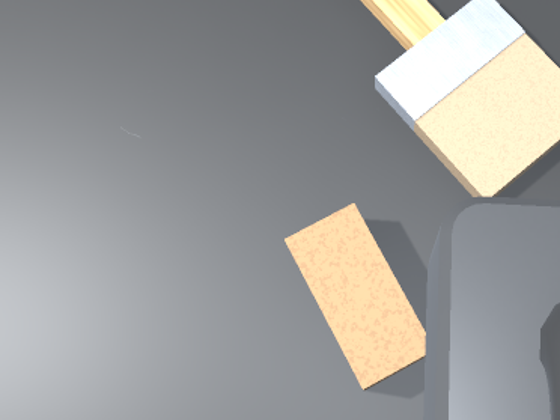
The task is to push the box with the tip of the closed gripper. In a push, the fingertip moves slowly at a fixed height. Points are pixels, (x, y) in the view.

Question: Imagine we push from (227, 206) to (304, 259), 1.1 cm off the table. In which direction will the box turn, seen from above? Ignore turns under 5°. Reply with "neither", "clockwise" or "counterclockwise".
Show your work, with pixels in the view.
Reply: In the view, it goes mostly right.
The center of mass is at (359, 298).
The push's line passes through the center of mass.
Pushing right, through the center of mass, slides it with almost no turn.
Answer: neither
